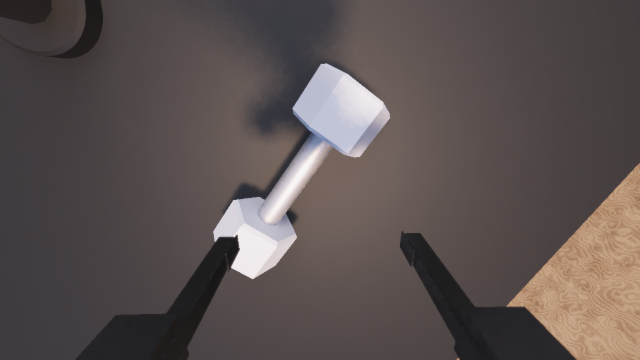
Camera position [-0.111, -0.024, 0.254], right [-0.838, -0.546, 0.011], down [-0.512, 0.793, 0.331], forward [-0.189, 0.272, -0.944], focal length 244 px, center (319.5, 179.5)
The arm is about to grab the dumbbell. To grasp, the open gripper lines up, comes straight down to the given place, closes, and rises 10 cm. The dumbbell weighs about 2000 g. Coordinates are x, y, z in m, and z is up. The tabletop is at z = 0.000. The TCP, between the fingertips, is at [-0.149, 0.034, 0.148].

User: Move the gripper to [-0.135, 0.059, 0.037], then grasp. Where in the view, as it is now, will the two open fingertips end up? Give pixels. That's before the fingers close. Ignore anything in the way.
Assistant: [248, 186] and [334, 185]

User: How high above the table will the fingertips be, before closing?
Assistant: 0.037 m

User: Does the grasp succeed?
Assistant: No.

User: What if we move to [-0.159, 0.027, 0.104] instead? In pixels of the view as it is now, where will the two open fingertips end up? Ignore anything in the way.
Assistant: [276, 203] and [396, 201]

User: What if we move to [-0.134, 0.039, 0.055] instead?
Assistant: [253, 176] and [347, 174]

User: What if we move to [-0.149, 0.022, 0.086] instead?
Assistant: [272, 181] and [383, 179]
